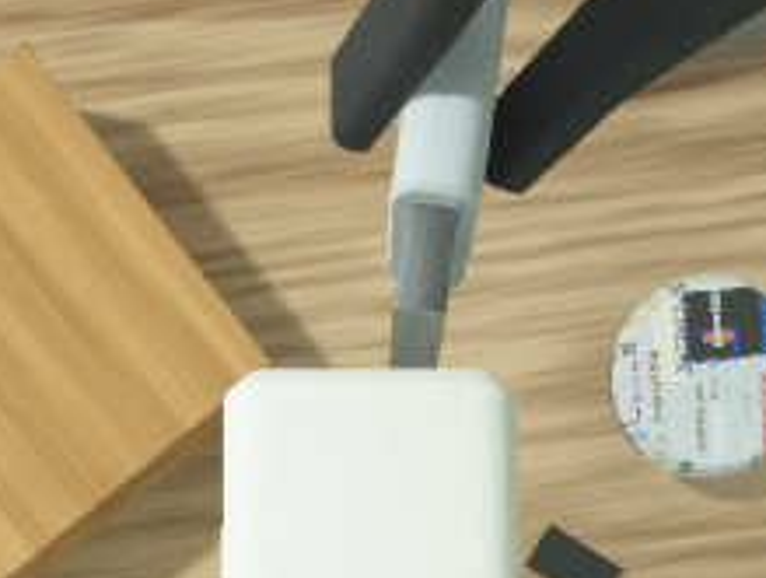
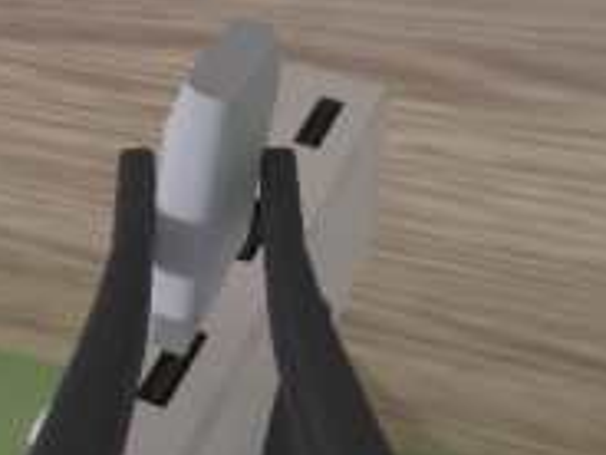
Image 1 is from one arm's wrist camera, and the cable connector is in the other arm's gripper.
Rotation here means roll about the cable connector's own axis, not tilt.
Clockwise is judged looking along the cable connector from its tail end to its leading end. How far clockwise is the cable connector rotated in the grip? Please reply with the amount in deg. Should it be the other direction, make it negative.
24
